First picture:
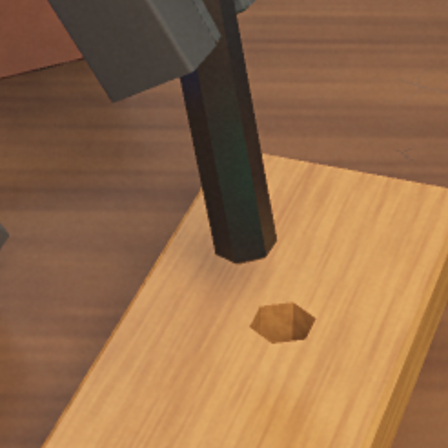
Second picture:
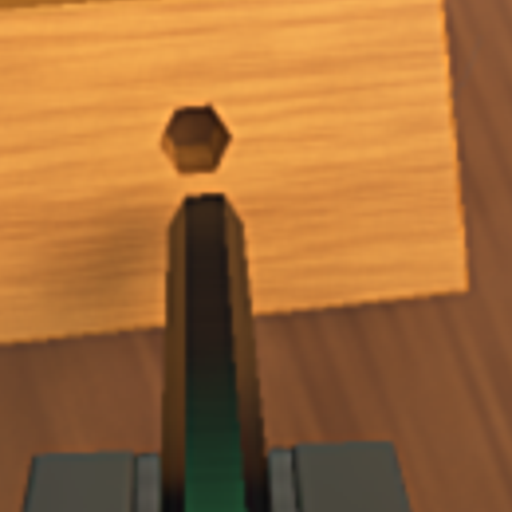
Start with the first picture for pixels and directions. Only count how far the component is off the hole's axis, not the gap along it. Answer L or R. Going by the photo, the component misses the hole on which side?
L

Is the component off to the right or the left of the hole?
It's off to the left.

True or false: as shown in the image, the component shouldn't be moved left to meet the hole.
True

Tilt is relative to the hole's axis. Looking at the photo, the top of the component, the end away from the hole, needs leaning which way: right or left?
right

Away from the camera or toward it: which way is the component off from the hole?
away

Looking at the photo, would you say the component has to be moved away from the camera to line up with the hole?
No

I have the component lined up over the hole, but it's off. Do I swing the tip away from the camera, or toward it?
Away from the camera.

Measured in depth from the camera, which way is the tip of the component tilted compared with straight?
Toward the camera

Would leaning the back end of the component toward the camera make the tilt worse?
No
